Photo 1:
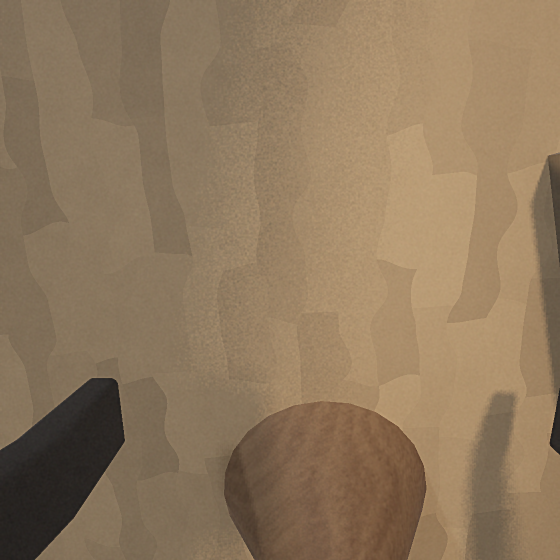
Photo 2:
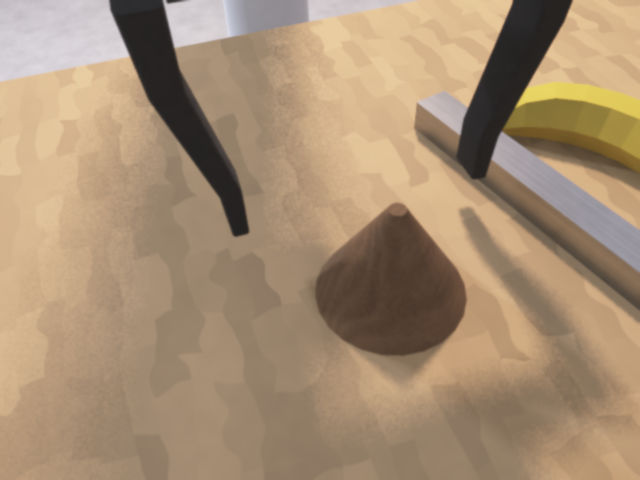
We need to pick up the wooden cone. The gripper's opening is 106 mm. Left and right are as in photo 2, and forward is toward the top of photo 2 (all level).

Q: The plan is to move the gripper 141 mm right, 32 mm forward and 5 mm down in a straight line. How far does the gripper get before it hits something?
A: About 77 mm
